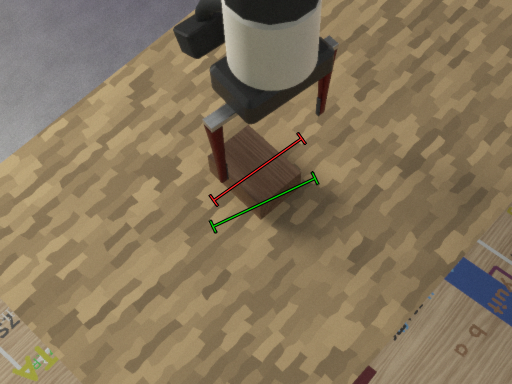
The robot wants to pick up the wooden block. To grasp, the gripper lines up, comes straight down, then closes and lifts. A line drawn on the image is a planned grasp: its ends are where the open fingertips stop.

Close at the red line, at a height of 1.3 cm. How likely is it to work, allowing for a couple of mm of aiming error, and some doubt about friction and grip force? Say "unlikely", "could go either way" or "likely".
likely

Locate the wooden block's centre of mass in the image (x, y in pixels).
(254, 171)
